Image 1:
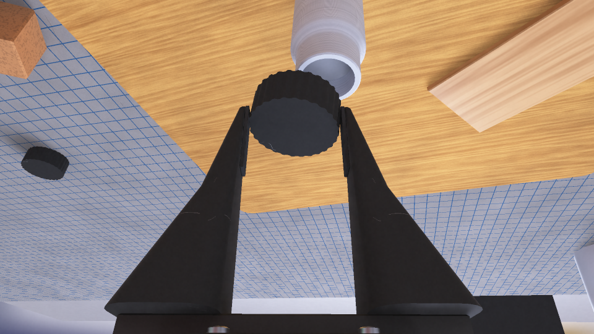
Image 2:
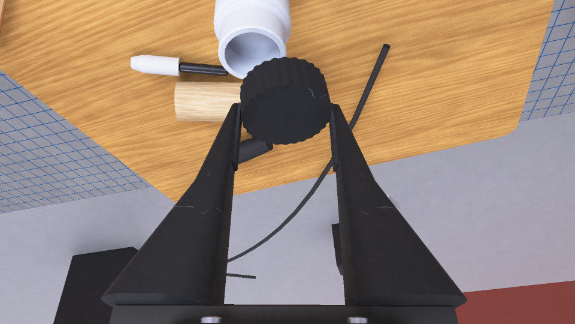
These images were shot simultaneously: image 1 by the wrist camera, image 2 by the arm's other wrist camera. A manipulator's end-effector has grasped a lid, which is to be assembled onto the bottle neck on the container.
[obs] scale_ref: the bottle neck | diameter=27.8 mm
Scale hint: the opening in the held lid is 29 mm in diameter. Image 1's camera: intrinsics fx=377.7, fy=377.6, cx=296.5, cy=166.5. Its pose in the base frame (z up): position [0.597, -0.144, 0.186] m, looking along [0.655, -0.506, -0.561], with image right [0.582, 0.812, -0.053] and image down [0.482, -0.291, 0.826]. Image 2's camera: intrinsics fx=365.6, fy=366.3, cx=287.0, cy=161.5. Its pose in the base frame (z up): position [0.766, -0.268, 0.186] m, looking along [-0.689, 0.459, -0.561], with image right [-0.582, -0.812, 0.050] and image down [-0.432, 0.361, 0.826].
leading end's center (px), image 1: [297, 103]
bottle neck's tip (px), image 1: [327, 80]
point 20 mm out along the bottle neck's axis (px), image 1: [327, 115]
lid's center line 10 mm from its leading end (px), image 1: [294, 122]
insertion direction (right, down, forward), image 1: [0.05, -0.83, 0.56]
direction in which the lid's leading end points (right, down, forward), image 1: [0.11, -0.82, 0.56]
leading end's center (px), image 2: [283, 91]
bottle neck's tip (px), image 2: [252, 56]
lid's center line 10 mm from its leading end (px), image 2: [286, 110]
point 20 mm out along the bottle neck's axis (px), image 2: [252, 91]
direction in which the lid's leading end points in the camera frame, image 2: [-0.11, -0.82, 0.56]
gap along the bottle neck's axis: 17 mm
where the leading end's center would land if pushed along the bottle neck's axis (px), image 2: [281, 61]
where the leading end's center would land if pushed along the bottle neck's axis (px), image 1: [299, 73]
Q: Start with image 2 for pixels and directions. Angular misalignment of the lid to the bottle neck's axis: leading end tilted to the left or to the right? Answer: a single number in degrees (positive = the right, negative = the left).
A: -3
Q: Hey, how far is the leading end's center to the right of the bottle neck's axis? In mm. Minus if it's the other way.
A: 12
